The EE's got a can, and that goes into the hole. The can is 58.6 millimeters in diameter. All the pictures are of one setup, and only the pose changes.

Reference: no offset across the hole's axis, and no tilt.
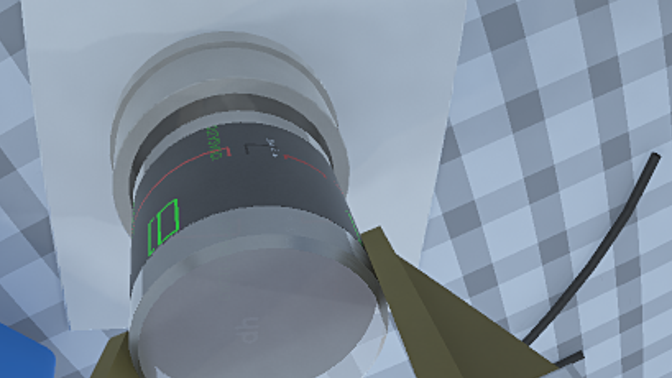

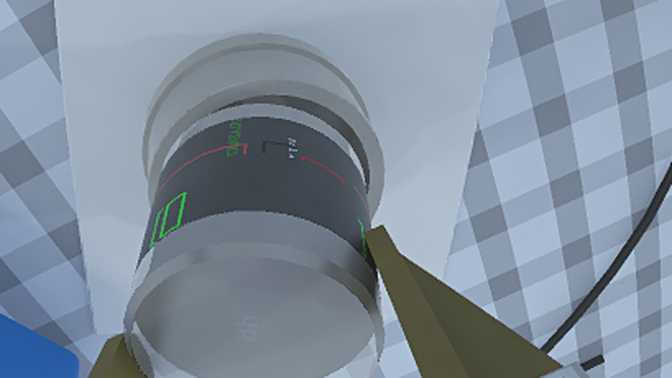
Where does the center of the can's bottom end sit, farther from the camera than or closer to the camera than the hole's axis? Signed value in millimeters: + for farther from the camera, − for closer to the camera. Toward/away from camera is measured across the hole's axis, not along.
-3.5
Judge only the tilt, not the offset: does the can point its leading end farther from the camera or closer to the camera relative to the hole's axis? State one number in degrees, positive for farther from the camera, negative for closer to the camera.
-2
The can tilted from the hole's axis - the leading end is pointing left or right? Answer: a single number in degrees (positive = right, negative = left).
10
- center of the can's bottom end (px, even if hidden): (262, 190)
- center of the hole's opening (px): (268, 190)
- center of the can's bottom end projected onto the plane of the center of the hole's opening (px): (260, 182)
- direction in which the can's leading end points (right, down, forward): [0.04, -0.66, 0.75]

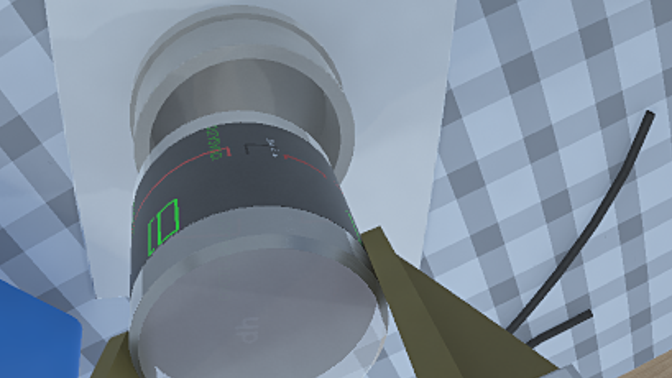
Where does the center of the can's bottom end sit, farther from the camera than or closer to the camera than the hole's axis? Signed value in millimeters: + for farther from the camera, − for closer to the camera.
1.8
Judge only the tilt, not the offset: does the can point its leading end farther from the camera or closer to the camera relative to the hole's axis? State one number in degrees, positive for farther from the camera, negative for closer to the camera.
0
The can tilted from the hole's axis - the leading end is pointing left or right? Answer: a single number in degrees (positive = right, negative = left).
0
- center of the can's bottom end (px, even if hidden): (234, 199)
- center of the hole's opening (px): (246, 148)
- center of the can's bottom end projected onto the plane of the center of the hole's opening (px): (227, 157)
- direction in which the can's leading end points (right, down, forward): [-0.12, -0.61, 0.78]

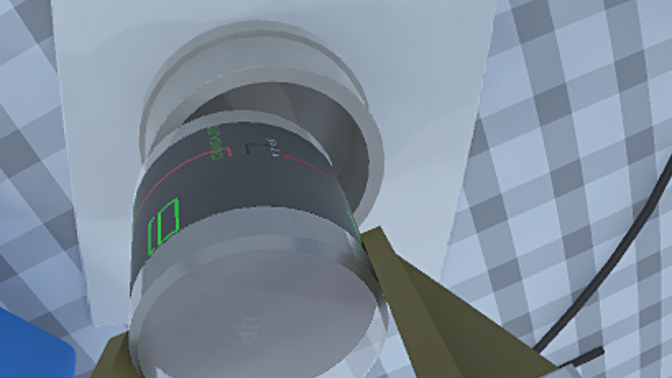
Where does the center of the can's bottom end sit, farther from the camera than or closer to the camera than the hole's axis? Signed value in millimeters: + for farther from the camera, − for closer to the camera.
2.0
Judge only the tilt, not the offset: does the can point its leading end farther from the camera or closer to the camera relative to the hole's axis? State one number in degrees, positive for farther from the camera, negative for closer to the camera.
0
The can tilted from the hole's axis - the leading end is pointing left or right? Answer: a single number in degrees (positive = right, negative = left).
0
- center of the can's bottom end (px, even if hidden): (236, 199)
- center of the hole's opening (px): (267, 178)
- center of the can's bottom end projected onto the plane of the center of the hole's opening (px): (234, 191)
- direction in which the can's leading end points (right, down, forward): [-0.11, -0.62, 0.78]

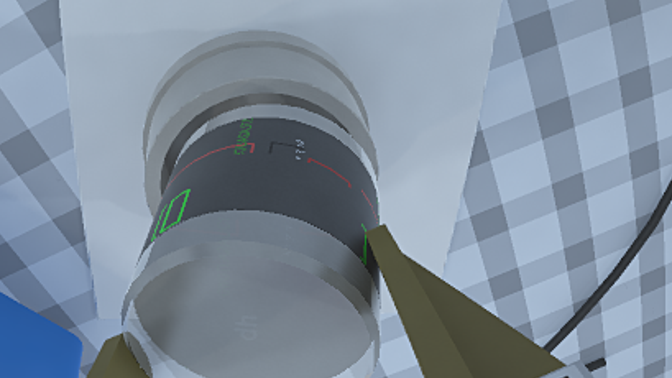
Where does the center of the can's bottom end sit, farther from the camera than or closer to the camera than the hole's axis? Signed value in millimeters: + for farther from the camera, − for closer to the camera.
-3.5
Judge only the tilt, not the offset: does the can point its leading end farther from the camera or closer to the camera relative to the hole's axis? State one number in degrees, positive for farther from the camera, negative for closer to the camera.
-1
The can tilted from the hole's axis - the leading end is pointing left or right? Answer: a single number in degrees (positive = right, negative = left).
11
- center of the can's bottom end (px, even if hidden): (275, 191)
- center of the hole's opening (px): (262, 185)
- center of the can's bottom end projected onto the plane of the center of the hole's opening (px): (272, 174)
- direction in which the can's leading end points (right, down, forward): [0.12, -0.66, 0.75]
